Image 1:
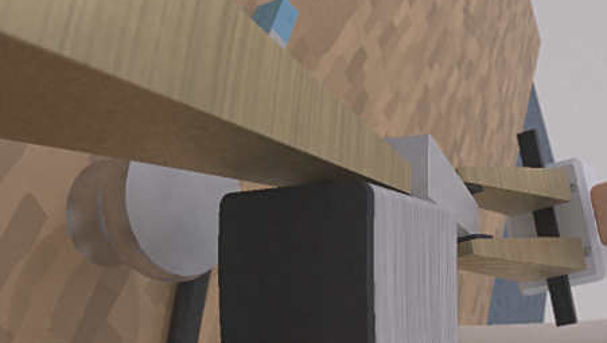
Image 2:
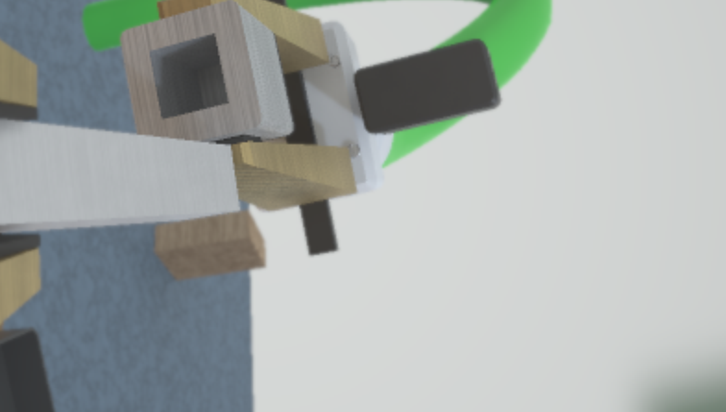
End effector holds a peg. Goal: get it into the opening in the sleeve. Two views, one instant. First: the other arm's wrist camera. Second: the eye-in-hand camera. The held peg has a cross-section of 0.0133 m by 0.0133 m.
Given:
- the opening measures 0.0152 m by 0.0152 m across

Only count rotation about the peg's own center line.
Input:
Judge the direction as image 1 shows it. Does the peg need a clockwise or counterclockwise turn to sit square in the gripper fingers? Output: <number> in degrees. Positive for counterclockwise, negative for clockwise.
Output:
10
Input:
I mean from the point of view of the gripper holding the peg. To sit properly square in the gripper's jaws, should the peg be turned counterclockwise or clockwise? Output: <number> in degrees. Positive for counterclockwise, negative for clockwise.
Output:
-10
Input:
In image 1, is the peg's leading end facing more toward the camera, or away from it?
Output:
Toward
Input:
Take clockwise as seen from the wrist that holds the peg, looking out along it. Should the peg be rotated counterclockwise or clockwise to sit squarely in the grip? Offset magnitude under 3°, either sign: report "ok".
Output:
Clockwise
